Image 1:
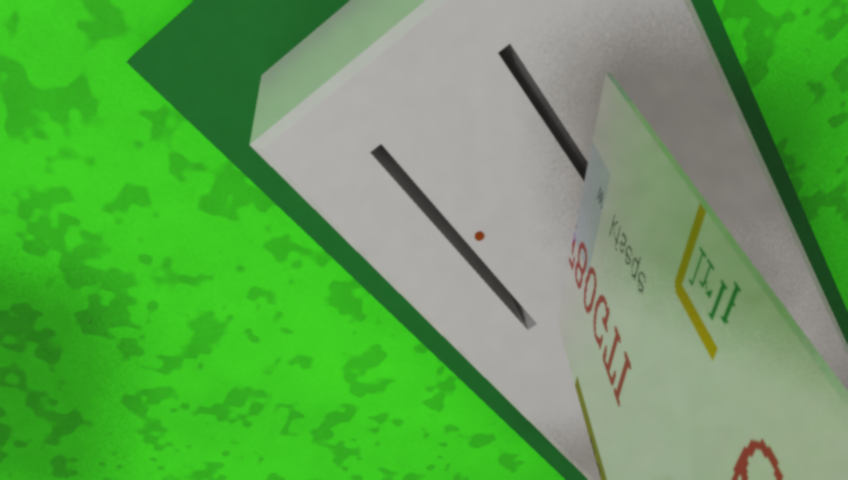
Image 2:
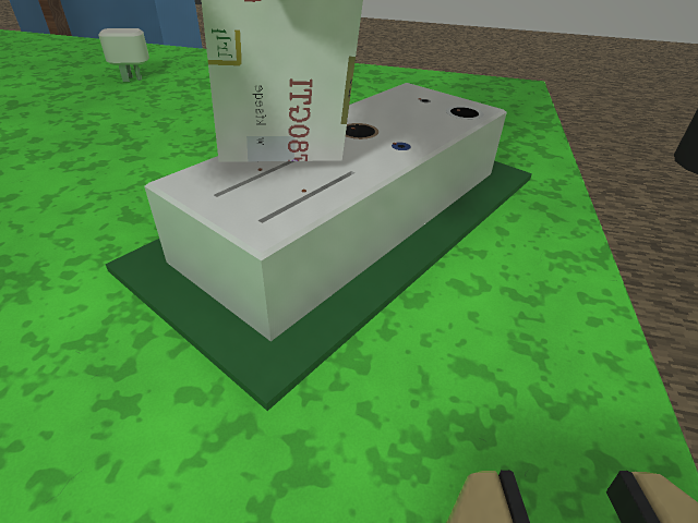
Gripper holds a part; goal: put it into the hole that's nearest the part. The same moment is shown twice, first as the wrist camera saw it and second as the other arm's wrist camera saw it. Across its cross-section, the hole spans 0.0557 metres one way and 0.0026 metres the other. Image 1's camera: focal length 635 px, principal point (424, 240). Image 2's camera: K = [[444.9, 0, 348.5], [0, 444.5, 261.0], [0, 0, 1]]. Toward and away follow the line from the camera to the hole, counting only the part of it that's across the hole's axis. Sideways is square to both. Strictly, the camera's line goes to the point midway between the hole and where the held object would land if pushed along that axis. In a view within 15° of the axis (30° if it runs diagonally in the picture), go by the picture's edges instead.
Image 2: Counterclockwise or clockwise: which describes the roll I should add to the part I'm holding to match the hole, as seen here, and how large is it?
Counterclockwise, 38°.
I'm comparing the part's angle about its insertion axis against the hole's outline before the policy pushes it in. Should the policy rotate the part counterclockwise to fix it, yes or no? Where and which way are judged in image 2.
Yes.
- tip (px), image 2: (282, 160)
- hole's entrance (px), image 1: (580, 163)
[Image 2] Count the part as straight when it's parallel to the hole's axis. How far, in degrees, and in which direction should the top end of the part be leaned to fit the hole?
4° to the left
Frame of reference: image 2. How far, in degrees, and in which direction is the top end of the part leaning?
4° to the right
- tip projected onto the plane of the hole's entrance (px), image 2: (282, 172)
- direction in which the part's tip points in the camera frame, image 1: [-0.01, -0.56, 0.83]
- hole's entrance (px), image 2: (266, 172)
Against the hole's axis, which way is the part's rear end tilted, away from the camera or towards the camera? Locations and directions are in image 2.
towards
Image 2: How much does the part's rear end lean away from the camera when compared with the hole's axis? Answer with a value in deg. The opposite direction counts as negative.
-9
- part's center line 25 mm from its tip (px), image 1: (614, 296)
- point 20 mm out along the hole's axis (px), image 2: (262, 130)
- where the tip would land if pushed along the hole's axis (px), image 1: (569, 198)
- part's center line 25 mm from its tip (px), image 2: (282, 108)
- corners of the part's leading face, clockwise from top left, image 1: (603, 80), (609, 80), (561, 315), (557, 315)
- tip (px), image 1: (580, 212)
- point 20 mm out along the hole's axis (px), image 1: (625, 212)
